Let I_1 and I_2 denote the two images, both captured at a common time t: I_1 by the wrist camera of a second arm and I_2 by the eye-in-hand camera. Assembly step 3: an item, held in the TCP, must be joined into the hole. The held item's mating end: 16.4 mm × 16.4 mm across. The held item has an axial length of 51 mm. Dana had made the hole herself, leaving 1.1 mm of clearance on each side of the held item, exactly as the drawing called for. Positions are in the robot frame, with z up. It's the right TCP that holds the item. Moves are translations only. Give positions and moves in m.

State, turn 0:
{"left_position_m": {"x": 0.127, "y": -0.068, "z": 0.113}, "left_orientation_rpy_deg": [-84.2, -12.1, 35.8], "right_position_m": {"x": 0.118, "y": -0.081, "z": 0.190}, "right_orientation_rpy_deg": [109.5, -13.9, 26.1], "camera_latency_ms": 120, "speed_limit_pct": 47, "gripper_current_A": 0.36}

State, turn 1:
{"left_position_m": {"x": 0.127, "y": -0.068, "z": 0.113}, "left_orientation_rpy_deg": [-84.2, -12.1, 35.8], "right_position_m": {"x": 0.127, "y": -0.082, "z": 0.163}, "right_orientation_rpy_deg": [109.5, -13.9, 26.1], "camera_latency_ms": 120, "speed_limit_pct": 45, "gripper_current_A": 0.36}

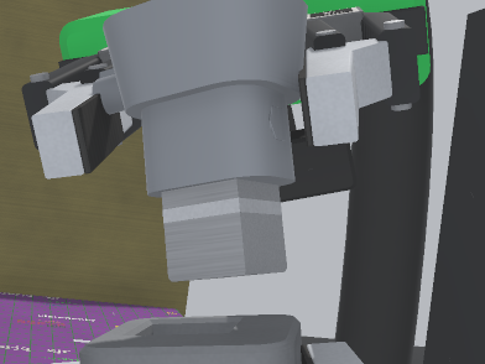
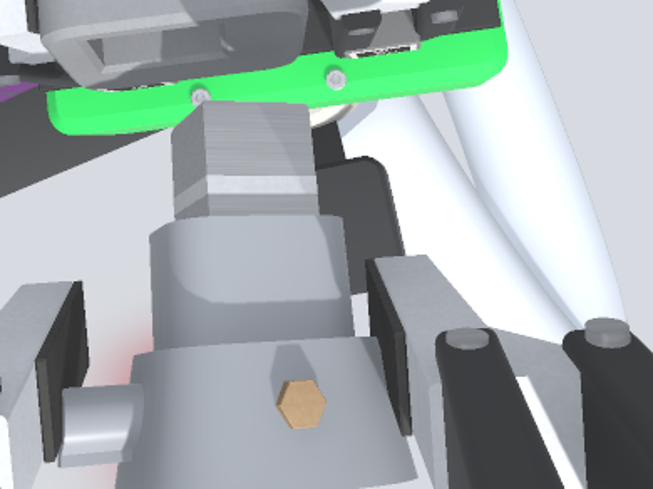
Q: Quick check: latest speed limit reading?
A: 45%
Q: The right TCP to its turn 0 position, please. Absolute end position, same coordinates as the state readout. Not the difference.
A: {"x": 0.118, "y": -0.081, "z": 0.190}
